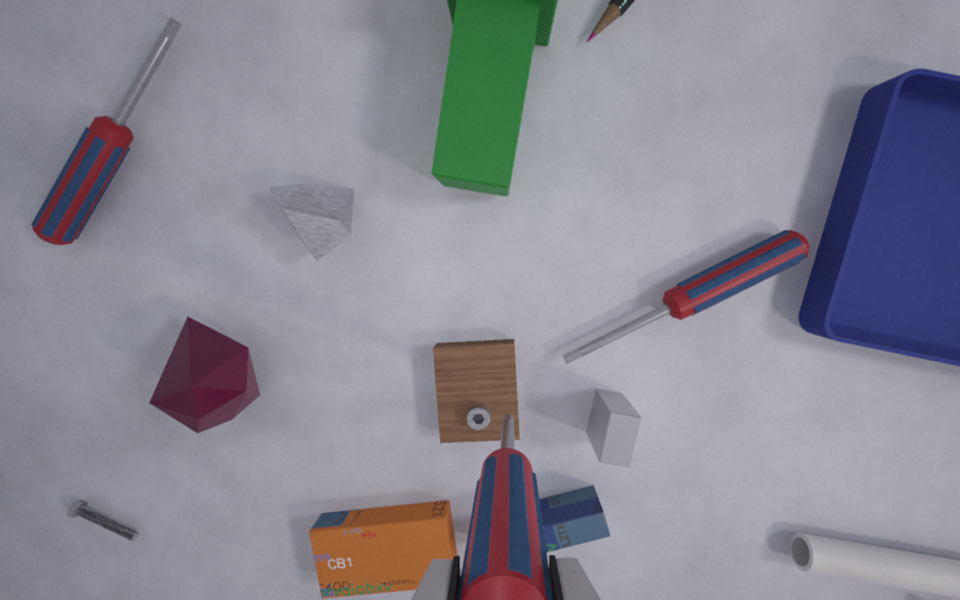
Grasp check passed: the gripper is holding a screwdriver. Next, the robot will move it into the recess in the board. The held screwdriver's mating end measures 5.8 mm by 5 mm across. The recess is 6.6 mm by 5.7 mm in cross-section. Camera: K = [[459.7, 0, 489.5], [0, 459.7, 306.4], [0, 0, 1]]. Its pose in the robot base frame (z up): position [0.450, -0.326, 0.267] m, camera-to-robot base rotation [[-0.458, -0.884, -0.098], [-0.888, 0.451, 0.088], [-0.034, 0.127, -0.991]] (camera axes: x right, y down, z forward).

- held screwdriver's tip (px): x=507, y=418
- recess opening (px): x=478, y=419
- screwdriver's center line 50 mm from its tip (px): x=507, y=455
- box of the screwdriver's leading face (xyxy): [502, 413, 513, 423]
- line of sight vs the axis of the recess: 21°
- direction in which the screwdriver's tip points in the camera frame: [0.04, -0.04, 1.00]
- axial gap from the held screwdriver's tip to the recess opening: 22.9 mm
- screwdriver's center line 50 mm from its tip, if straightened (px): x=508, y=465
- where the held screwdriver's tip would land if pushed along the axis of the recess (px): x=507, y=403
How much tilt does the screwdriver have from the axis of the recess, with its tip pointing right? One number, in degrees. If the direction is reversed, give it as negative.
1
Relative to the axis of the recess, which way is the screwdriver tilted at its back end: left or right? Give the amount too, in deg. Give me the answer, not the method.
left, 1°
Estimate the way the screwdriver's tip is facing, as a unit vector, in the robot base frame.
[-0.08, 0.03, -1.00]
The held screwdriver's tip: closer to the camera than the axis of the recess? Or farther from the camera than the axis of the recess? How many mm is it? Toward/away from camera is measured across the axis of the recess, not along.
closer, 10.6 mm
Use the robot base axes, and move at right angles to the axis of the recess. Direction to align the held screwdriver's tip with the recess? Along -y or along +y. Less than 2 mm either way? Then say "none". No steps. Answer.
+y
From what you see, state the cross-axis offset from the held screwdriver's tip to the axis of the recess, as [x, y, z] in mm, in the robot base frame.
[-0.9, 18.7, 0.0]
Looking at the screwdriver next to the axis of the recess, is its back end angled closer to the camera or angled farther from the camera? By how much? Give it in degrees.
closer, 5°
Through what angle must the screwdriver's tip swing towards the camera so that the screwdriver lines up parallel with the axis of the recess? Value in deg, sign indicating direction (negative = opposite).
5
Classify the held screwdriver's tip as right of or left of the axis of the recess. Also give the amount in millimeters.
right, 15.5 mm
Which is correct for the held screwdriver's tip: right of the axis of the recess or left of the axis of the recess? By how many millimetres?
right, 15.5 mm
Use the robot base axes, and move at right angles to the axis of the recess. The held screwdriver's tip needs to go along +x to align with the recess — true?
no
